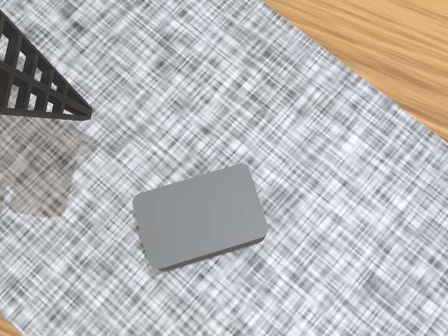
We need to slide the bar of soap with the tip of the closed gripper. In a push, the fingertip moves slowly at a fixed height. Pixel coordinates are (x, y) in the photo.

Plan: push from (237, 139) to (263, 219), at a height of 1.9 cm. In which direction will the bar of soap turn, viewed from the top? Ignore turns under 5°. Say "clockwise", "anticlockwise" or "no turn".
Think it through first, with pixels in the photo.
In the photo, it goes mostly down.
The center of mass is at (201, 218).
The push's line passes right of the center of mass.
Pushing down, right of the center of mass, turns it clockwise.
Answer: clockwise
